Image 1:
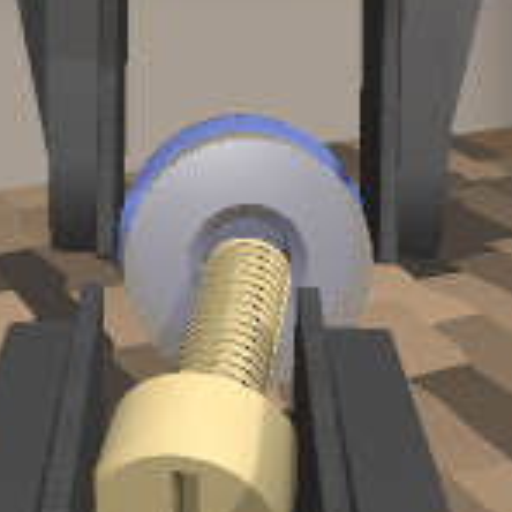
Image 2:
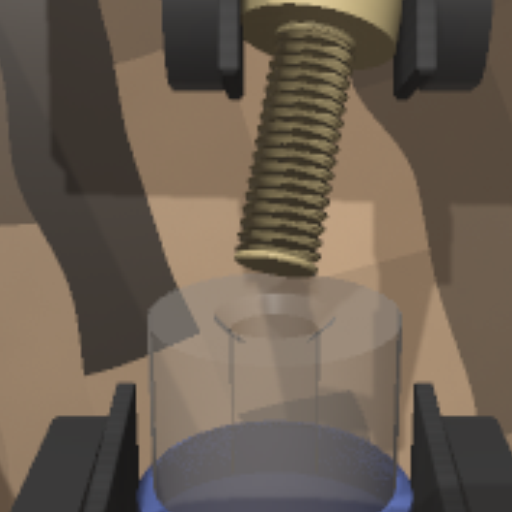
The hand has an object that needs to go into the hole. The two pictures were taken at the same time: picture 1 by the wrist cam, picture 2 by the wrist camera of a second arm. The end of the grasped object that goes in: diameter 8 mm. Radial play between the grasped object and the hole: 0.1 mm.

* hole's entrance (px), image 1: (248, 263)
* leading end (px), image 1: (249, 270)
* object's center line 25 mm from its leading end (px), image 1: (198, 472)
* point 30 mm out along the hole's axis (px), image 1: (260, 319)
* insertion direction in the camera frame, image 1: [0.02, -0.02, 1.00]
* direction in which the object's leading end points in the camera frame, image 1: [0.19, -0.52, 0.83]
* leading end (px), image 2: (275, 267)
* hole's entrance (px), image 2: (274, 314)
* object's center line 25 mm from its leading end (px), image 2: (320, 11)
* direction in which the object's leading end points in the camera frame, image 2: [-0.17, 0.96, -0.21]
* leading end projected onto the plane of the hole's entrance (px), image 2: (275, 314)
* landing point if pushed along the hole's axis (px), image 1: (247, 263)
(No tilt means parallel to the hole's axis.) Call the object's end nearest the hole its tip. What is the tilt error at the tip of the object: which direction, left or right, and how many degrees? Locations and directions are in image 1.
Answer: Right, 10°
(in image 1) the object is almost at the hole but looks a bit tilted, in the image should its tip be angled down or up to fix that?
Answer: its tip should be angled down.
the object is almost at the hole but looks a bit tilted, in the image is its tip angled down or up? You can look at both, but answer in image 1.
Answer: its tip is angled up.
